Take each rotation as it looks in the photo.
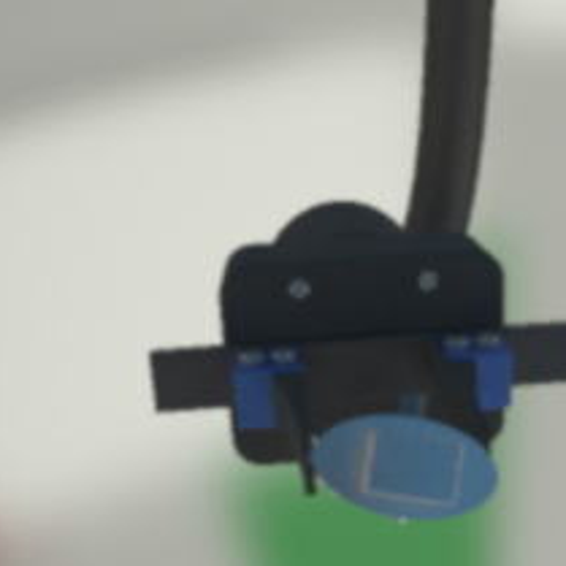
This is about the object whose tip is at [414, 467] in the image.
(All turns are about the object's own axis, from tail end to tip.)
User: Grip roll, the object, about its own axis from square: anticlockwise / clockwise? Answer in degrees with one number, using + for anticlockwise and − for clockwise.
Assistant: -13.7

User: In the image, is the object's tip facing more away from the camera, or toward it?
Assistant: toward

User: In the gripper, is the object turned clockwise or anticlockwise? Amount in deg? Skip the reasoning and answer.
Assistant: 13.7° clockwise
